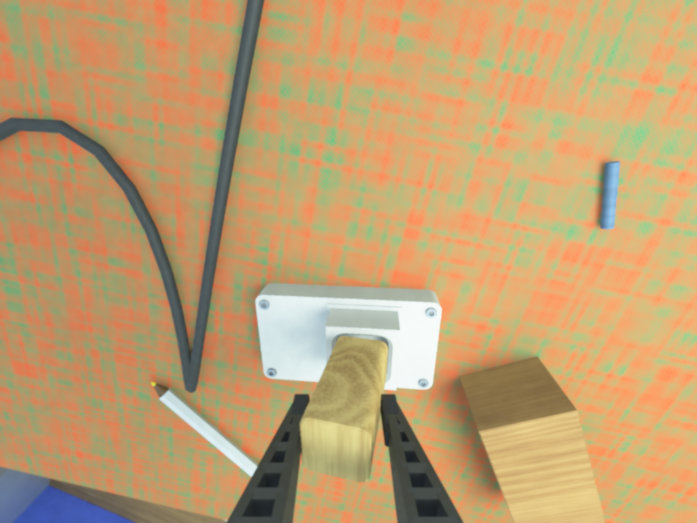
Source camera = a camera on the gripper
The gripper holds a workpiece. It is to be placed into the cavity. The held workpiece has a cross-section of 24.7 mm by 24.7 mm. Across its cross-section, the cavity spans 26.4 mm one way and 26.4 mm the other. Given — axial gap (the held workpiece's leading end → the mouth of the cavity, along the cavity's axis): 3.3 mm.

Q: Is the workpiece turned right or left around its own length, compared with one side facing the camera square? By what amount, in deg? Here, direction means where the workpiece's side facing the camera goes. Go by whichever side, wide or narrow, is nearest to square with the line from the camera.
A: Left, 12 degrees
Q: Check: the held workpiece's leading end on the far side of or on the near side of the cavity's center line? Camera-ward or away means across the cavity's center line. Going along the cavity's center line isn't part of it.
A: Near side
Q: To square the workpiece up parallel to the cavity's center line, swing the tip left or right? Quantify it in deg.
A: Left, 8 degrees
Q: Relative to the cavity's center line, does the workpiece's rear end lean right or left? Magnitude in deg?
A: Left, 8 degrees
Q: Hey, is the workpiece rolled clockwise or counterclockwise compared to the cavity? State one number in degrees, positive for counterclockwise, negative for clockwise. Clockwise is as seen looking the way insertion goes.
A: 0
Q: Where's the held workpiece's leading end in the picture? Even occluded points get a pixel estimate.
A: x=361, y=359
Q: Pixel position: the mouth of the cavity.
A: x=361, y=359
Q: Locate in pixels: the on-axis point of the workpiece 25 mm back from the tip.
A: x=351, y=395
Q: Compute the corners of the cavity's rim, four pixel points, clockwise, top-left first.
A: x=335, y=335, x=389, y=339, x=386, y=382, x=335, y=378
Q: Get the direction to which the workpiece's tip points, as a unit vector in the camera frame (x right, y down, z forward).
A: [0.23, -0.33, 0.92]
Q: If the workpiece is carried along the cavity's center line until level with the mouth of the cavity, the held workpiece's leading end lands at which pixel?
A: x=362, y=354
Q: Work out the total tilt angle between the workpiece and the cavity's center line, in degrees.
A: 8 degrees
